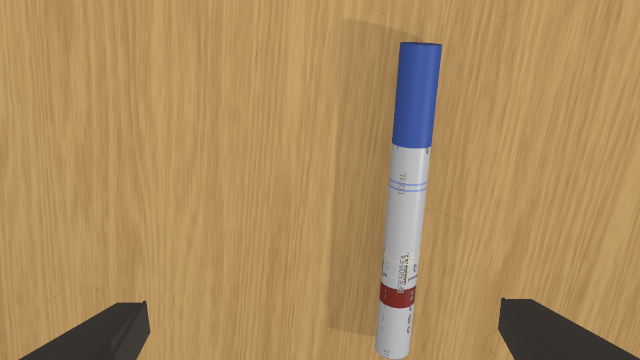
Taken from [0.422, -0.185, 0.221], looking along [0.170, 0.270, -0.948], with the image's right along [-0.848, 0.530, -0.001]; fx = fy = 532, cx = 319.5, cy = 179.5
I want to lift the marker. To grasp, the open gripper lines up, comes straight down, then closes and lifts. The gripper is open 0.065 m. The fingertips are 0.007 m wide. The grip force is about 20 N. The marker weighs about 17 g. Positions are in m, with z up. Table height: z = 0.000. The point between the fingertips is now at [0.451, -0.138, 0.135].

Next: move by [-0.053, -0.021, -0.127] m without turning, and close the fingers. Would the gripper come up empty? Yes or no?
Yes

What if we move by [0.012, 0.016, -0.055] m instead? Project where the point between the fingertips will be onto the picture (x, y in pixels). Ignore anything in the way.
[317, 268]

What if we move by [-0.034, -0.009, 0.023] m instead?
[508, 241]

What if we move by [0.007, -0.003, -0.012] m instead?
[285, 287]
